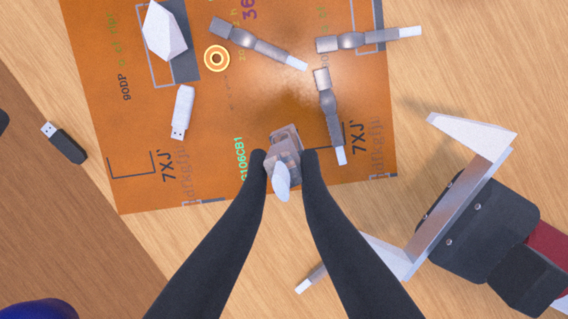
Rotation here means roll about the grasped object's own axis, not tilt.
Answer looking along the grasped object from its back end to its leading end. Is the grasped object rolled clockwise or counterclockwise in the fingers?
counterclockwise

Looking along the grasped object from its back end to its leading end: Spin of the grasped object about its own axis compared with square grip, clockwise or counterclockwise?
counterclockwise
